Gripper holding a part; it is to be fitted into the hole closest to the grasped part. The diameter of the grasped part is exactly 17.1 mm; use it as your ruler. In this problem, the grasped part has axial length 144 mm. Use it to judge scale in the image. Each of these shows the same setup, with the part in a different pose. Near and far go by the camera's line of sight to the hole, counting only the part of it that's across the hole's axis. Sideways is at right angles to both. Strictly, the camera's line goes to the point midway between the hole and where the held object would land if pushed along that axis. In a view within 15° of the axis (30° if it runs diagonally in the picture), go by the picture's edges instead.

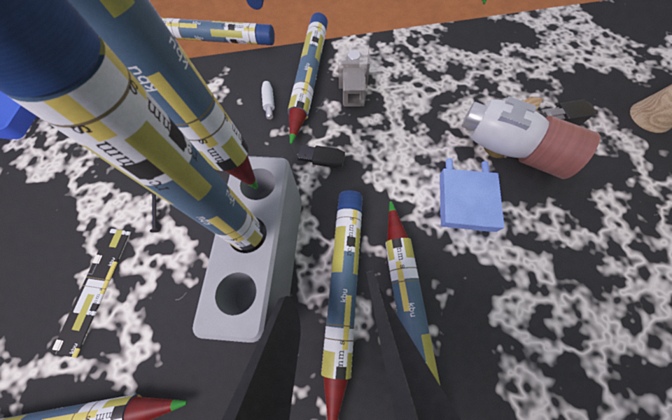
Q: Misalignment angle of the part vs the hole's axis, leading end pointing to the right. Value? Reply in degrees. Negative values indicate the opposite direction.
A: 4
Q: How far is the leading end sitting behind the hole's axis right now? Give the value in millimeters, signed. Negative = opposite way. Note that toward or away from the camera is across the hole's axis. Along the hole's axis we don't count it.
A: -7
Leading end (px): (256, 187)
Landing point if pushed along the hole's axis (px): (261, 194)

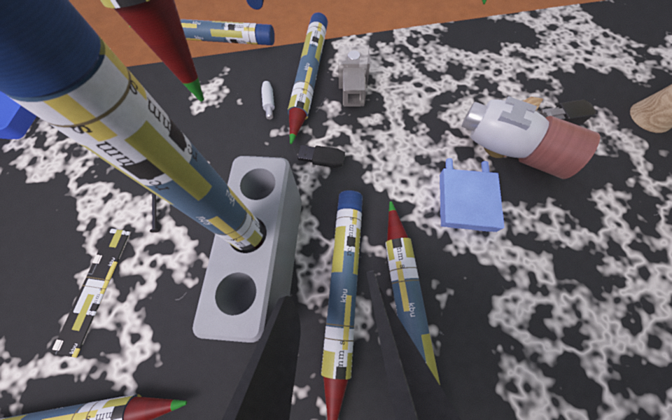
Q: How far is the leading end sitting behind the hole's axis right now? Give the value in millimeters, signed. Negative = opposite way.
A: -2
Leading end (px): (202, 100)
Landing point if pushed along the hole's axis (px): (257, 186)

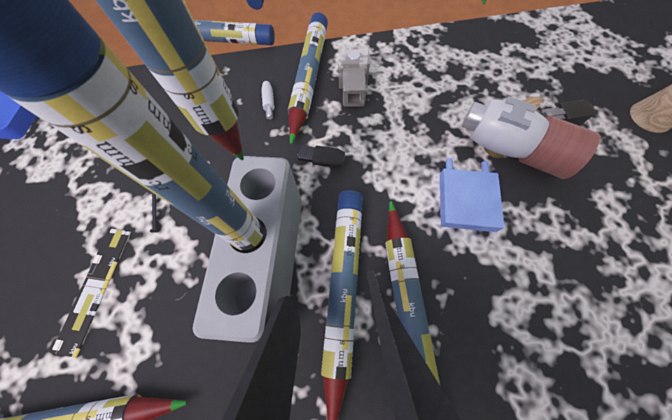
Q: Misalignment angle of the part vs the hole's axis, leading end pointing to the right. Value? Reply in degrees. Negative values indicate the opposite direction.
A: 0
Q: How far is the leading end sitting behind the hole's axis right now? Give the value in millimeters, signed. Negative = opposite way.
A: 0
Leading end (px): (242, 158)
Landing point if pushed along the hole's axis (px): (257, 183)

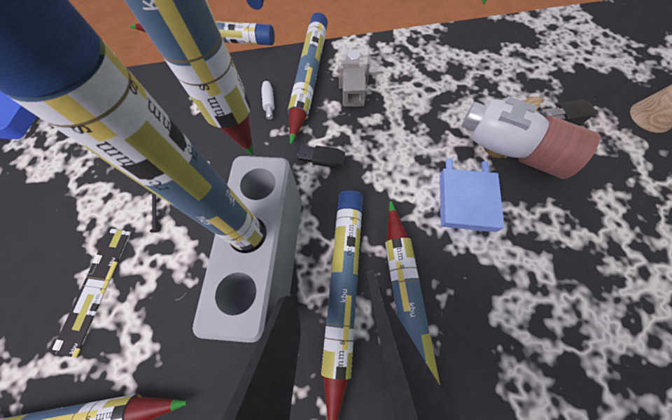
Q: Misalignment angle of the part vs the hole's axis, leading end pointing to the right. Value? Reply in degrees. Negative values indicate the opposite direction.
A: 0
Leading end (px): (251, 153)
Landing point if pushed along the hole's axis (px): (266, 179)

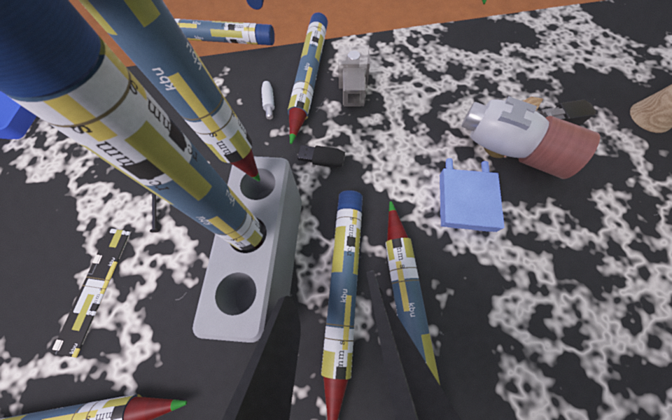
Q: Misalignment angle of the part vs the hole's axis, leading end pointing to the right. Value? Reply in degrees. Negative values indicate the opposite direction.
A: 4
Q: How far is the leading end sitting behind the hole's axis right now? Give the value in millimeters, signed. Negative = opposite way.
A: 1
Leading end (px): (259, 180)
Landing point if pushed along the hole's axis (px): (259, 180)

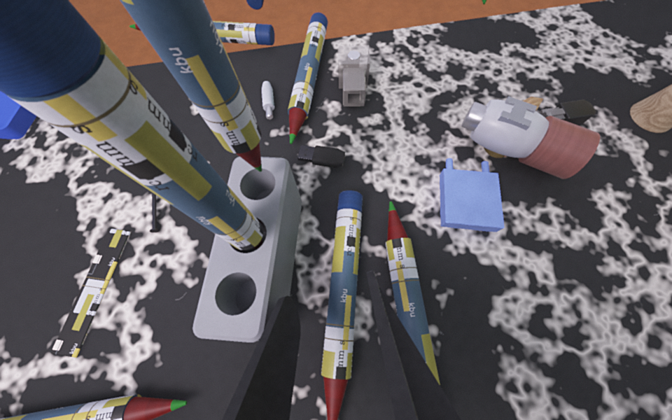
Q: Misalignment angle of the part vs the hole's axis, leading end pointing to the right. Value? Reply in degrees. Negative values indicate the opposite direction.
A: 0
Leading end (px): (260, 170)
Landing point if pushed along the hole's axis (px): (265, 179)

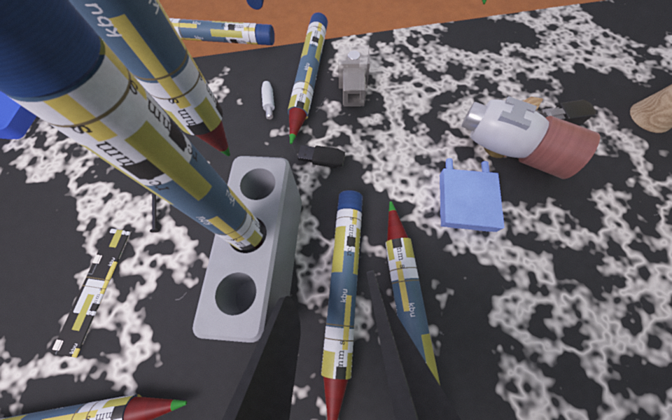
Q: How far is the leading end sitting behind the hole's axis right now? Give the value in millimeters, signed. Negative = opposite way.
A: 8
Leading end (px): (228, 154)
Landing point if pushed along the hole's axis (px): (243, 176)

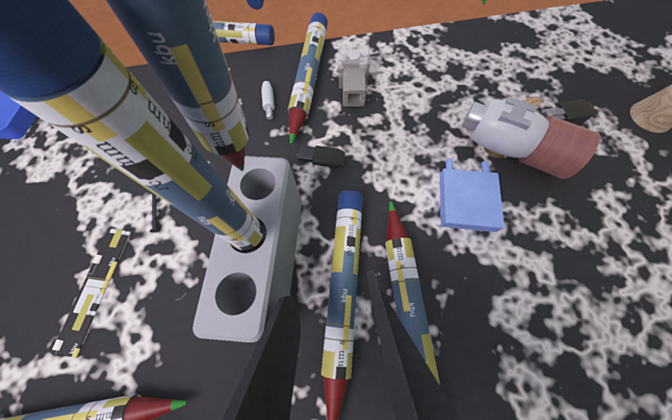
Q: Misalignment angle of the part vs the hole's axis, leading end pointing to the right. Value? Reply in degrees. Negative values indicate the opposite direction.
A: -4
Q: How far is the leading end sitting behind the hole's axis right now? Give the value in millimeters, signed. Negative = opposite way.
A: -4
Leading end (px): (242, 169)
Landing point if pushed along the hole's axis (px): (257, 191)
